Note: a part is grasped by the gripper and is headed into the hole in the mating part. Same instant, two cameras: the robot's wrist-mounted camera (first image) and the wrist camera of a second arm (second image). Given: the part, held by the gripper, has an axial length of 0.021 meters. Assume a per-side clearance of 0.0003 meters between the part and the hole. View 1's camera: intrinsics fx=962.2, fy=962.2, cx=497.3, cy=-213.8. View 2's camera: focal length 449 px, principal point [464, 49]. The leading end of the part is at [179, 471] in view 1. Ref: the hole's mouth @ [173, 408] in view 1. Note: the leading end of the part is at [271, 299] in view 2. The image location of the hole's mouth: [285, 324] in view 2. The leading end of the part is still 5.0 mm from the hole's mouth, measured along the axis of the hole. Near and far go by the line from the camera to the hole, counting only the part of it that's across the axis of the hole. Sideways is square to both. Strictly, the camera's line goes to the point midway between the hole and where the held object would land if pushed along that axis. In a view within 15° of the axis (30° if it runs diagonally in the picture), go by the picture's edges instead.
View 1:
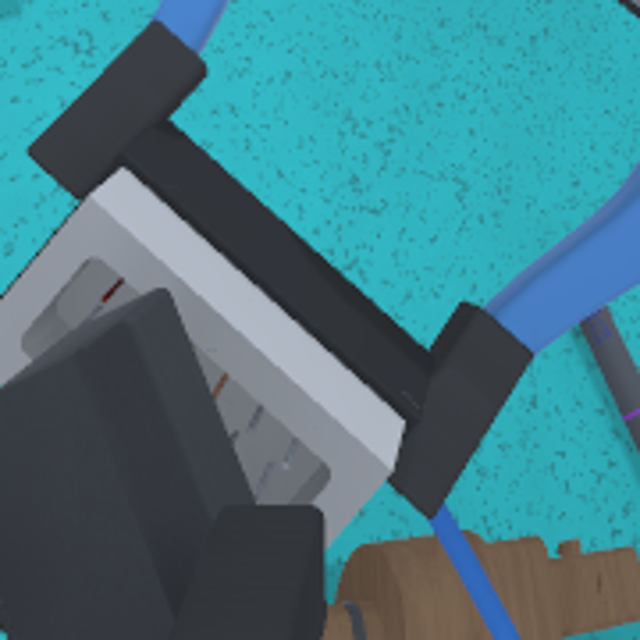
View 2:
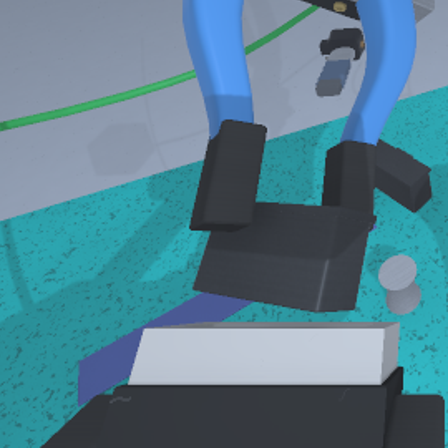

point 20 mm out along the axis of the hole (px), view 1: [94, 531]
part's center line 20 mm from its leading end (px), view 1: [89, 591]
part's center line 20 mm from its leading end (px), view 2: [294, 211]
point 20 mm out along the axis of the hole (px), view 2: [300, 231]
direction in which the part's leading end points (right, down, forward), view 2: [-0.10, 0.90, -0.43]
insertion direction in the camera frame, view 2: [0.00, 0.88, -0.48]
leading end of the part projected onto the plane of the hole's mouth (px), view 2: [267, 324]
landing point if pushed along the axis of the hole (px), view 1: [195, 442]
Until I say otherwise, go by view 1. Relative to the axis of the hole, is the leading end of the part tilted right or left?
right
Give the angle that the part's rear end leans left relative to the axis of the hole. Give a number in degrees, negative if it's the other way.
5
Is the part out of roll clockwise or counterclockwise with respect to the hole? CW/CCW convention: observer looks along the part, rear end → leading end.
clockwise
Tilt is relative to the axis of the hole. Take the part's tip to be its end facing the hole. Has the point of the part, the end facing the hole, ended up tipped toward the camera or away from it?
Away from it
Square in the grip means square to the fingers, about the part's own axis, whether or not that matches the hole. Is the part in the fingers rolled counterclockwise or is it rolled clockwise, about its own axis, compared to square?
counterclockwise
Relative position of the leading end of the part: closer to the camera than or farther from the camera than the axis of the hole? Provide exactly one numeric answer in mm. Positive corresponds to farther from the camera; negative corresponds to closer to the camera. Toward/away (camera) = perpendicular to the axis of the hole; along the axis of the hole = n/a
2.1
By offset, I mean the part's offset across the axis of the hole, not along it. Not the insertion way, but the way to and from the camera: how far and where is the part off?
2.1 mm too far from the camera
